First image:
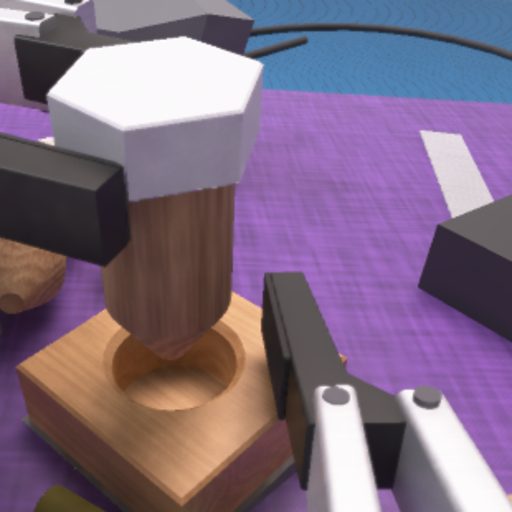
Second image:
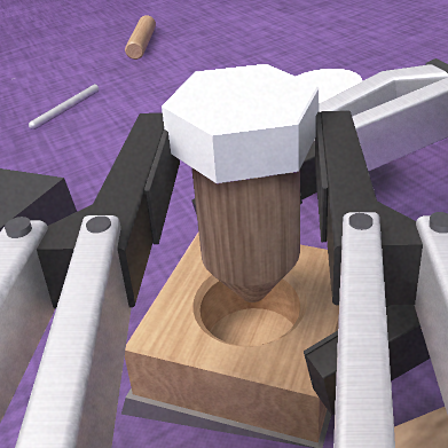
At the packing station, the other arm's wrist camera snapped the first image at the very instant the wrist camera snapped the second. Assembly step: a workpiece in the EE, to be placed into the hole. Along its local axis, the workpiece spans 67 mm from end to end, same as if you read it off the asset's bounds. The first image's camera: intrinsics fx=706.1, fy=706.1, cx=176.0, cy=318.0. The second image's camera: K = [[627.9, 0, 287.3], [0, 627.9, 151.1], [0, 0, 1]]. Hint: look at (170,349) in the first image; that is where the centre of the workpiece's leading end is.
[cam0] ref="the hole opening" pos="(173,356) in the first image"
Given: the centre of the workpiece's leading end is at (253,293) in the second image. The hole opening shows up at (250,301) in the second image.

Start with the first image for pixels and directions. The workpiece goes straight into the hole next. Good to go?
Yes. It's lined up and straight, so guide it straight in.
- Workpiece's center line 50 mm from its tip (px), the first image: (161,161)
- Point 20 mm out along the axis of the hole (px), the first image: (170,292)
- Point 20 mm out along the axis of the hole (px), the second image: (247,251)
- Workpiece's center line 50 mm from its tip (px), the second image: (245,152)
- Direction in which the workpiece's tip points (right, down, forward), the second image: [0.01, 0.85, 0.53]
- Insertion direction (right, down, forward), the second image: [0.01, 0.85, 0.53]
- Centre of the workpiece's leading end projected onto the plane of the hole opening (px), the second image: (253,301)
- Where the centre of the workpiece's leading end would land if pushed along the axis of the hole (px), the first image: (170,359)
